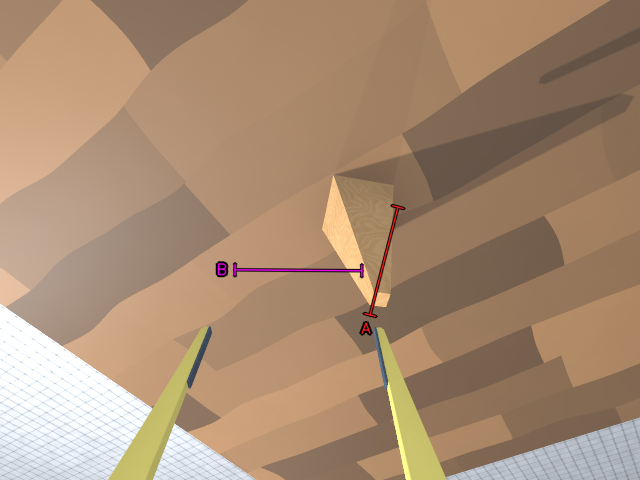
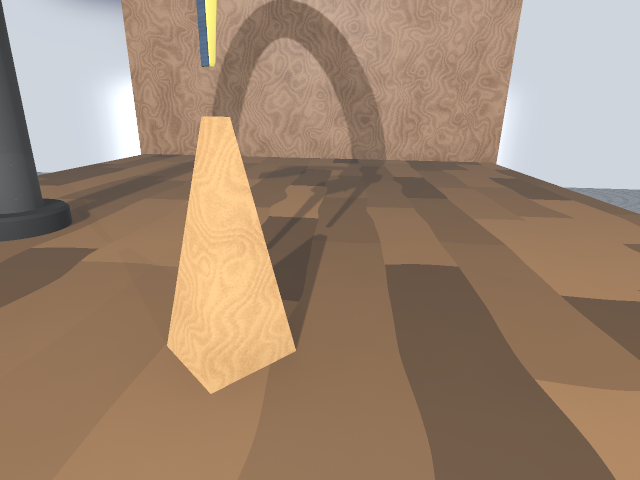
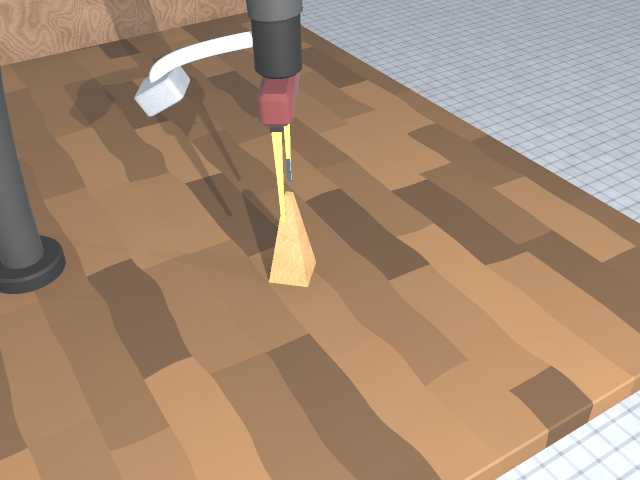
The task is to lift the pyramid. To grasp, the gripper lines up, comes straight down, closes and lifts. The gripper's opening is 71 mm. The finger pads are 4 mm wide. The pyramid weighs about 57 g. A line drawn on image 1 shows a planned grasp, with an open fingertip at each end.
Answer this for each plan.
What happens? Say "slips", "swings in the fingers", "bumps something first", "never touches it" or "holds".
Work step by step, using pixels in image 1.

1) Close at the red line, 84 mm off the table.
Open fingertips: (370, 314) and (397, 207)
Way in: clear.
The fingers overlap it by 26 mm from their tips.
Width at the pads: 17 mm
Once gripped, the pads press on it about 10° from head-on.
Weight: about 57 g
Center of mass: (361, 227), 5 mm horizontally from the middle of where it's gripped
The pads can hold that.
Answer: holds
